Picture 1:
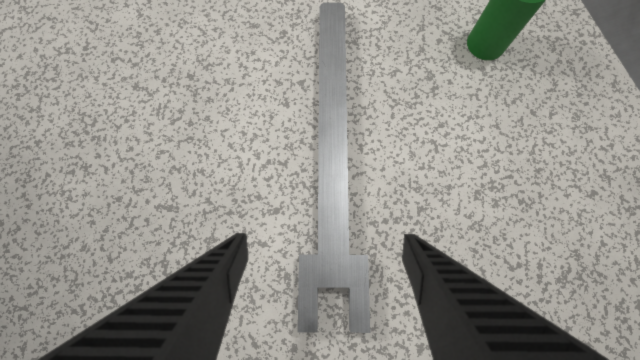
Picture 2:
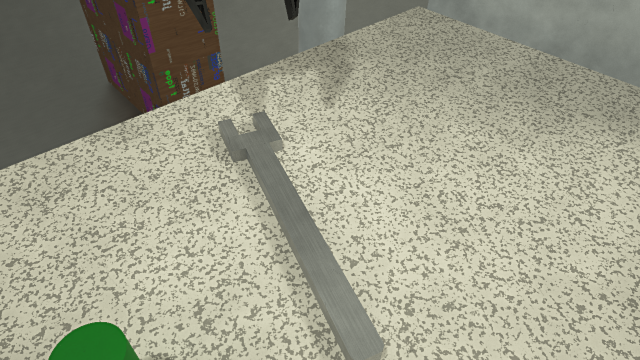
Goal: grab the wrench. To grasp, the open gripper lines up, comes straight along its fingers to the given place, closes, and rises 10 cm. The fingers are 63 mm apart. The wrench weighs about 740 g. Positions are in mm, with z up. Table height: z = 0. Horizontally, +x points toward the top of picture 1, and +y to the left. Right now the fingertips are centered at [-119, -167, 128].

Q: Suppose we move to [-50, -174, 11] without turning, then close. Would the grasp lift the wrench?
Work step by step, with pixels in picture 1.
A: Open fingertips: [293, 169] and [374, 169]
Their height above the table: 11 mm
Way in: clear.
The fingers overlap it by 7 mm from their tips.
Width at the pads: 22 mm
Once gripped, the pads press on it head-on.
Weight: about 740 g
Center of mass: [332, 163]
The pads can hold that.
Answer: Yes.

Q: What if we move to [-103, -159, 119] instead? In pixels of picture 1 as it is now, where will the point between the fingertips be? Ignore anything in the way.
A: [306, 212]

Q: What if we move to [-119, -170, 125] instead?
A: [331, 247]
